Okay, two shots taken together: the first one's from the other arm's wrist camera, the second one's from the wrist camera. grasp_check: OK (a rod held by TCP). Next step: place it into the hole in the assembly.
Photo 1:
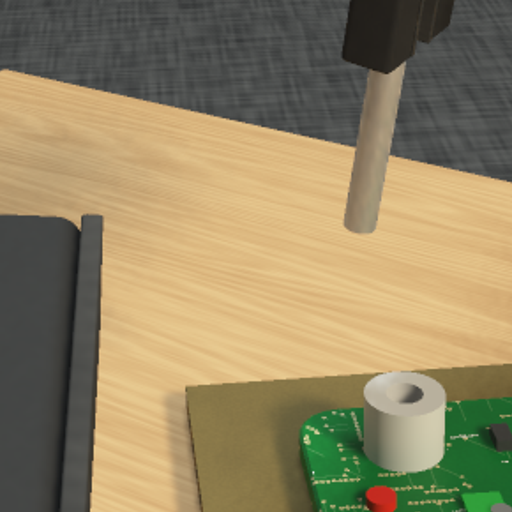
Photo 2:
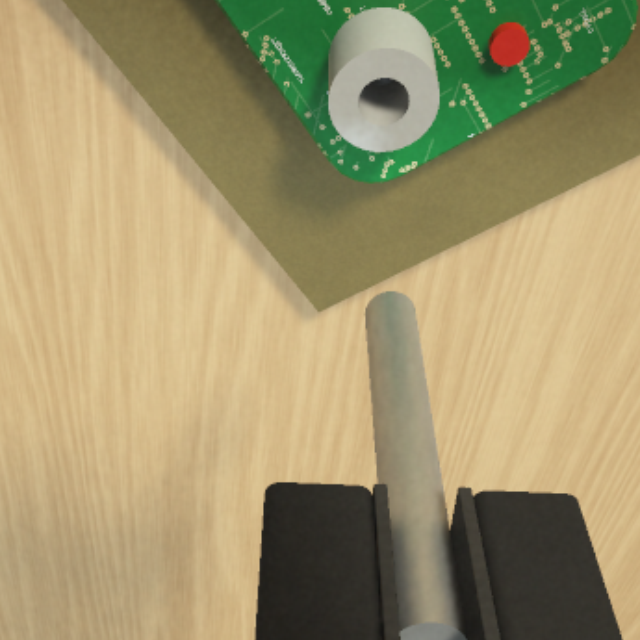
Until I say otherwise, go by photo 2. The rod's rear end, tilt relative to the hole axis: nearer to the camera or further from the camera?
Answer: nearer
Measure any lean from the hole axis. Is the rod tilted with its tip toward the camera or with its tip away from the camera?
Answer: It's tilted 9° with its tip away from the camera.
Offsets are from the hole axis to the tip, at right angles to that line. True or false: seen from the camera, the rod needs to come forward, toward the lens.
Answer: True
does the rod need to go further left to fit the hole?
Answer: no
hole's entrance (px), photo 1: (404, 393)
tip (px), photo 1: (359, 225)
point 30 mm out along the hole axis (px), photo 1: (406, 271)
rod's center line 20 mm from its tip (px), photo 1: (374, 142)
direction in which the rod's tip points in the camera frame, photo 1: [-0.07, 0.88, 0.48]
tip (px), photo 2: (390, 313)
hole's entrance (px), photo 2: (383, 102)
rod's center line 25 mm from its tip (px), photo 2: (402, 424)
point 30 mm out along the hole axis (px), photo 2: (392, 211)
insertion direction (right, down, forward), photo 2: [0.04, -0.73, 0.69]
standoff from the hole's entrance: 38.7 mm
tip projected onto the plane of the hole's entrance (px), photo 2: (380, 162)
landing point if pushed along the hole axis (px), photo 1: (358, 381)
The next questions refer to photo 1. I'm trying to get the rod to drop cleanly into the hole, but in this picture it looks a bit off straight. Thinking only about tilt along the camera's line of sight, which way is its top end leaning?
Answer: Toward the camera
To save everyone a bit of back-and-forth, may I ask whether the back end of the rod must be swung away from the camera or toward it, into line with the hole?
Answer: Away
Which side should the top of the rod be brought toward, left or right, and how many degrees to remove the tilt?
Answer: Left, 8°
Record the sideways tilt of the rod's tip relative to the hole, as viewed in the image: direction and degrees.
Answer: Left, 8°
